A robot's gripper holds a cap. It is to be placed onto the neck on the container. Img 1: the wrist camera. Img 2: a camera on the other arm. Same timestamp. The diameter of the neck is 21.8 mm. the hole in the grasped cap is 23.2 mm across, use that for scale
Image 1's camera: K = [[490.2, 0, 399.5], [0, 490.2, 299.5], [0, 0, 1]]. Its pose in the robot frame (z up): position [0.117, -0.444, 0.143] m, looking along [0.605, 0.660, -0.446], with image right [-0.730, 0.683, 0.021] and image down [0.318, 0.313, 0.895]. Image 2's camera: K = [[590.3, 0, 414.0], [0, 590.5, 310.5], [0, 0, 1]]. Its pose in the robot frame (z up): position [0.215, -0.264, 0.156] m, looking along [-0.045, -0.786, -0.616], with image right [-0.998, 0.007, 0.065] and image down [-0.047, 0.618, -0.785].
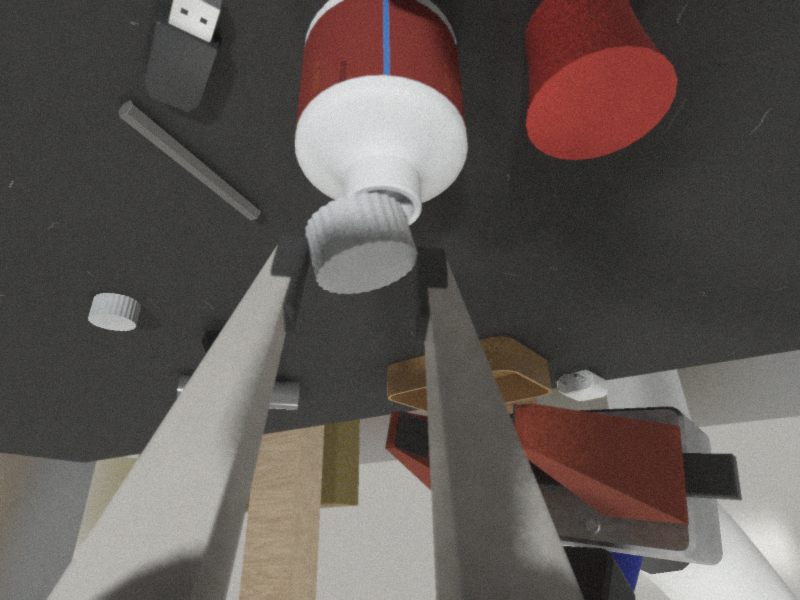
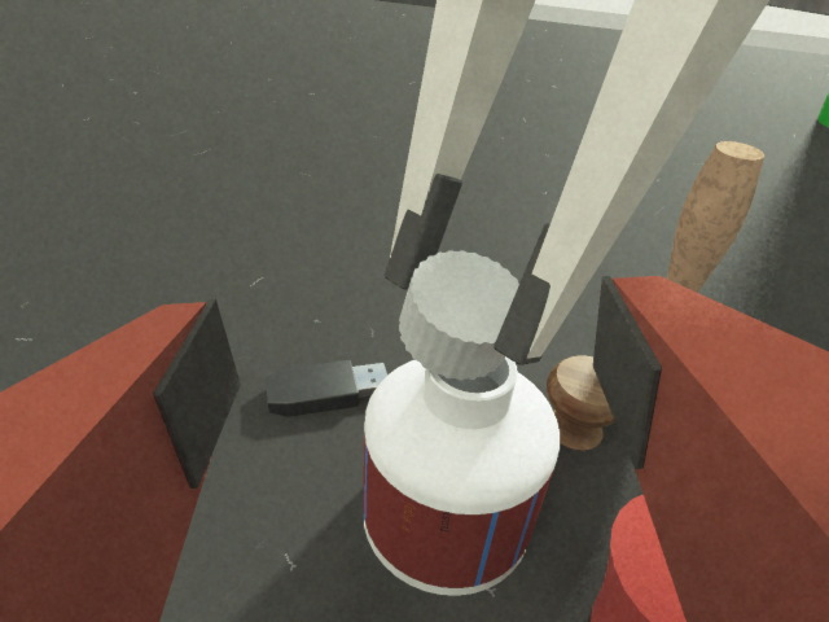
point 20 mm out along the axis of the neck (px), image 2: x=483, y=298
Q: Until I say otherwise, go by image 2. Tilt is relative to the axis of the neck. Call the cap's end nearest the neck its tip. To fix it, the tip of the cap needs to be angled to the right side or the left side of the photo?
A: It needs to be angled to the right side.
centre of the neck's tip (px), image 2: x=471, y=365
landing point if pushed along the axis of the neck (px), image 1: x=355, y=208
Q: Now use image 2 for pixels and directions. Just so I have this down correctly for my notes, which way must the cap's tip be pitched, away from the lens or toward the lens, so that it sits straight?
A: Toward
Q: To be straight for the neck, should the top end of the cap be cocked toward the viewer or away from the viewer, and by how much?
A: Away from the viewer, 11°
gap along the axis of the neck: 5 mm
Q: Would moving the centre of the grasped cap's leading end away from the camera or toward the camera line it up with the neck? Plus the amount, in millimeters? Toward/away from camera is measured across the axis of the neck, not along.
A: 5 mm toward
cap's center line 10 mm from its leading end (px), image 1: x=364, y=255
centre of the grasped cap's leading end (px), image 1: x=355, y=224
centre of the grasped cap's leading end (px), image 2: x=453, y=332
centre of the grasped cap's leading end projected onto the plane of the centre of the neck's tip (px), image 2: x=451, y=348
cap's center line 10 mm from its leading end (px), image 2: x=465, y=306
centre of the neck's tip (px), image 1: x=382, y=210
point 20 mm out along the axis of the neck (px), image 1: x=382, y=273
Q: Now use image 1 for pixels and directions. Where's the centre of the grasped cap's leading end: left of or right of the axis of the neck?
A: left
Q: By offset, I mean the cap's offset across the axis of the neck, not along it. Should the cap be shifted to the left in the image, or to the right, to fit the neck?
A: It should be shifted to the right.
